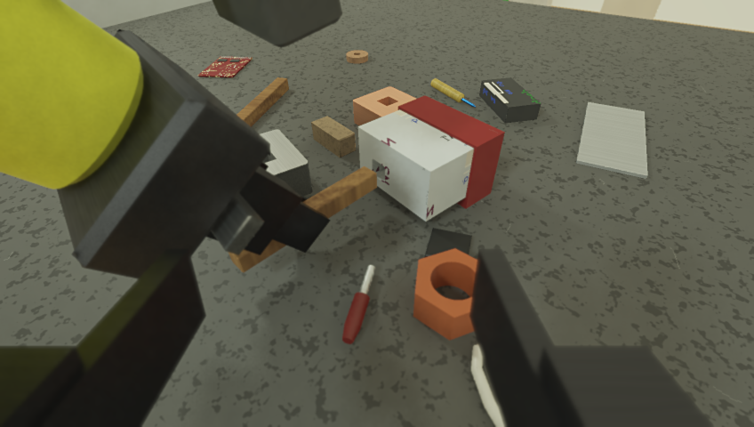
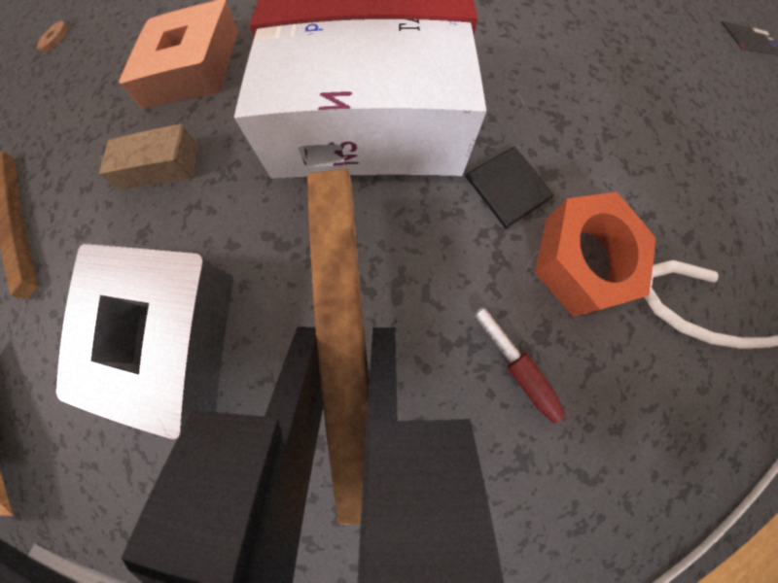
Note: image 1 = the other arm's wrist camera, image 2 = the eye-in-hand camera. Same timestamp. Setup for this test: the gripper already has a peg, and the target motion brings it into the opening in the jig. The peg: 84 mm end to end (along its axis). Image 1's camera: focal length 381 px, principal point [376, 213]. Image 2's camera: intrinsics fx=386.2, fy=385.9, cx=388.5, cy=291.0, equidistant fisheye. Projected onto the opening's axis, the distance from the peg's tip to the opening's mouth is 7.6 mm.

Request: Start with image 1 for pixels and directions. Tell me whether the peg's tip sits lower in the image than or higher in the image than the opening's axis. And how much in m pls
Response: Lower, 0.001 m
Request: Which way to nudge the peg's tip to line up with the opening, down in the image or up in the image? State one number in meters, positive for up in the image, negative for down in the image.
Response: 0.001
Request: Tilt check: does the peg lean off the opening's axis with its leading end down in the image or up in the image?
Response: Up
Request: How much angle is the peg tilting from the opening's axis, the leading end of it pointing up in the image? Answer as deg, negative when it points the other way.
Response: 4
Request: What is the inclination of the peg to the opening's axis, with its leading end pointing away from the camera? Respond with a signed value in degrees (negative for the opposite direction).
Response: 4
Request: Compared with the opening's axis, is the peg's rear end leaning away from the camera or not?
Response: No
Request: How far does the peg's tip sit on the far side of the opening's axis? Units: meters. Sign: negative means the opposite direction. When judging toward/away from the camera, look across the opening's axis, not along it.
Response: -0.003
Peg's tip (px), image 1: [370, 176]
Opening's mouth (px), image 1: [378, 170]
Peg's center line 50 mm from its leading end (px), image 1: [297, 221]
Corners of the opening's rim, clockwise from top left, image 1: [371, 157], [384, 166], [384, 183], [372, 174]
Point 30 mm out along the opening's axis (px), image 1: [335, 191]
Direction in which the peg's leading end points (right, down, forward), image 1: [0.71, -0.49, 0.51]
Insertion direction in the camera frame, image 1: [0.78, -0.43, 0.46]
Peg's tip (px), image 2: [330, 178]
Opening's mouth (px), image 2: [322, 155]
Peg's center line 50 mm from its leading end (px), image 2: [345, 378]
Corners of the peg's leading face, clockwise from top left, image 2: [308, 172], [346, 168], [350, 184], [315, 188]
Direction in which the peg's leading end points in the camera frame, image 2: [-0.10, -0.98, 0.16]
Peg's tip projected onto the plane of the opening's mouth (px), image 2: [331, 153]
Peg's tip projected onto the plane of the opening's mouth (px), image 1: [381, 171]
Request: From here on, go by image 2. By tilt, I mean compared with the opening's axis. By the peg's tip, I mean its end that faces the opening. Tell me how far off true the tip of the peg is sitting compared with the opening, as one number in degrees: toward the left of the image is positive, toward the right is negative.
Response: 6°
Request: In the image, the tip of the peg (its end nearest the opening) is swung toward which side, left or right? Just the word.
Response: left
